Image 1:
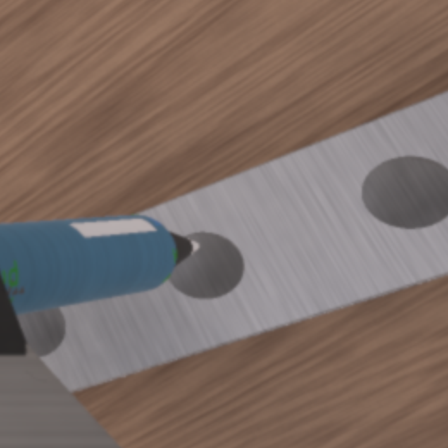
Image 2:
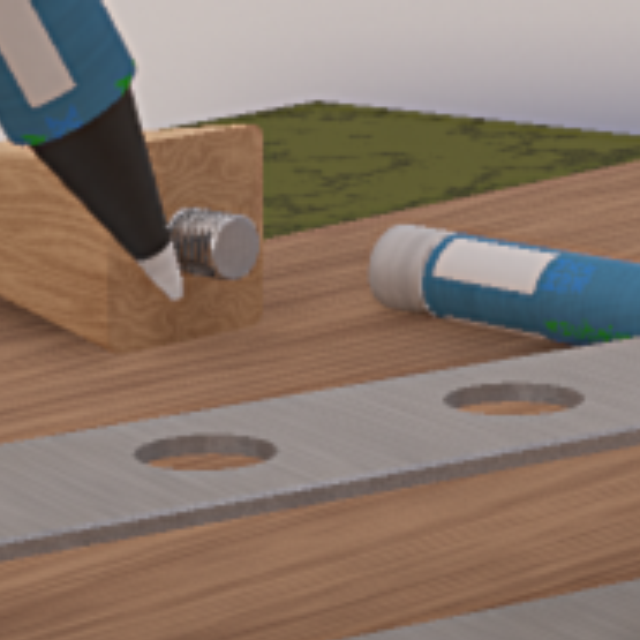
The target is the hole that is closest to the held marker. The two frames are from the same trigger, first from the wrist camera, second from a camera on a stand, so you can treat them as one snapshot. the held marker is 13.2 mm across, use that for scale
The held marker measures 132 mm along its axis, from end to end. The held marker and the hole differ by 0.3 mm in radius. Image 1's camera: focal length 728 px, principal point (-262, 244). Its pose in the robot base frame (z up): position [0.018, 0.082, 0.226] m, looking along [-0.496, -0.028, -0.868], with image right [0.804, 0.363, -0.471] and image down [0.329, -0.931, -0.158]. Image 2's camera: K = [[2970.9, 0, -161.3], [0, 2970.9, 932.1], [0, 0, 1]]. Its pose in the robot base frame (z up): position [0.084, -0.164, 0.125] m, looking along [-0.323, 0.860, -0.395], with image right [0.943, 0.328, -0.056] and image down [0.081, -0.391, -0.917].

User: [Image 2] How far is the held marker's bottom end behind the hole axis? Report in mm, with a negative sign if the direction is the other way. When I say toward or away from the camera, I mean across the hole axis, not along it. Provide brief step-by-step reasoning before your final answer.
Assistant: Leading end at (177, 295), hole at (205, 452)
Gap along the axis ≈ 14.7 mm
Pushed straight in, it lands at (179, 449)
Its miss has a component of 3.7 px away from the viewer
Scale that way ≈ 2.64 px/mm
Offset = 3.7 / 2.64 = 1.4 mm
So: 1.4
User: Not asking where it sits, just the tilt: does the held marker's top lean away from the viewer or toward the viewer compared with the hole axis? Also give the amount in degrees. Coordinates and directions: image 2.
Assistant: 16 deg toward
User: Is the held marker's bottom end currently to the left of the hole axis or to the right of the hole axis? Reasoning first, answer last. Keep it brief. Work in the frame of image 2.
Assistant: Leading end at (177, 295), hole at (205, 452)
Gap along the axis ≈ 14.7 mm
Pushed straight in, it lands at (179, 449)
Its miss has a component of 26.1 px to the left
Scale that way ≈ 10.57 px/mm
Offset = 26.1 / 10.57 = 2.5 mm
So: Left
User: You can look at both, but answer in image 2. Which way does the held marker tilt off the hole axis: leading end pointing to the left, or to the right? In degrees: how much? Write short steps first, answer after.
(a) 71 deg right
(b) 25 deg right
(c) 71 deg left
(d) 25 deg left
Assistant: Leading end at (177, 295)
20 mm back along its center line: (79, 116)
If it were straight, that would be at (175, 75)
The difference has a component of 95.4 px to the left
At about 11.1 px/mm, that's 95.4 / 11.1 = 8.6 mm
Its top leans asin(8.6 / 20) = 25° that way, so its leading end points to the right
So: b
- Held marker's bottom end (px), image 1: (195, 246)
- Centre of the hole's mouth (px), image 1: (203, 265)
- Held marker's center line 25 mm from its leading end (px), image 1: (125, 254)
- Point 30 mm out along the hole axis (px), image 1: (218, 241)
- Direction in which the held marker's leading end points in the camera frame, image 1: [0.82, -0.06, 0.56]
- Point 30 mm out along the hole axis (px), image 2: (203, 129)
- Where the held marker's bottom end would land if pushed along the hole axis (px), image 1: (190, 257)
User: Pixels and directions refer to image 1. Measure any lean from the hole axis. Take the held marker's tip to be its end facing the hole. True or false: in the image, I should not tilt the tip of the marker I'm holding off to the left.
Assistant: False
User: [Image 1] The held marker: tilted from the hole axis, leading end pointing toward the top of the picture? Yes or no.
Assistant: Yes
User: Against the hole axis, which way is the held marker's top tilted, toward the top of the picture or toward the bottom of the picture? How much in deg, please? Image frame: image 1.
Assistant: 9 deg down
